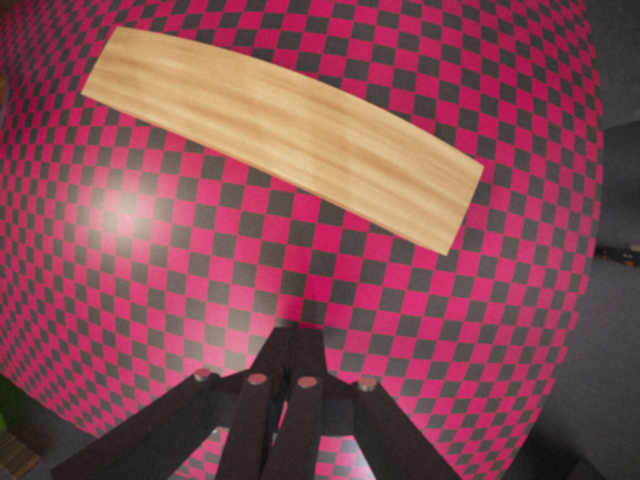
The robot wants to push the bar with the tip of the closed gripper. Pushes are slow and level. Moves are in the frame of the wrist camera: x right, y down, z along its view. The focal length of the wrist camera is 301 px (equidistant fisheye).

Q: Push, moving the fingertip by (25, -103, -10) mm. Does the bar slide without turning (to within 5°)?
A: No

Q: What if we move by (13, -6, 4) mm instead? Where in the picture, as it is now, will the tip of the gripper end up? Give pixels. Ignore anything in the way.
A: (329, 325)
